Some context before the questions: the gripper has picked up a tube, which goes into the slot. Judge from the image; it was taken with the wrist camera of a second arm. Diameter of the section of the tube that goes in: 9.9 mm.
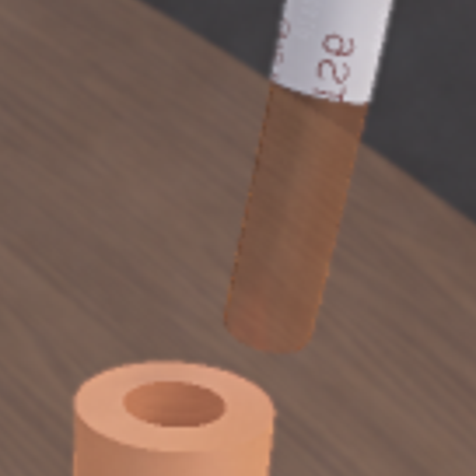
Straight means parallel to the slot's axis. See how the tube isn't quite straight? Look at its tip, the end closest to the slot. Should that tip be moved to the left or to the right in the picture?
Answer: Right

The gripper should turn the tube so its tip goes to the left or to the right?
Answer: So the tip goes to the right.

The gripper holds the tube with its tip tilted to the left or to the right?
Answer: The tip is tilted to the left.

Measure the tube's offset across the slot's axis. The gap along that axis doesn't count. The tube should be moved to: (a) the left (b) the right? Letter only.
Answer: a

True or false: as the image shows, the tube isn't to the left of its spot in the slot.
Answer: True

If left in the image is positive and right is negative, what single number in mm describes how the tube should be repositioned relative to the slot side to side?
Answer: +9 mm

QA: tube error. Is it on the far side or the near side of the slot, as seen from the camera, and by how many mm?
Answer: Far side, 5 mm

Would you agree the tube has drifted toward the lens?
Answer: No

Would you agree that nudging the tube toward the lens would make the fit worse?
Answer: No
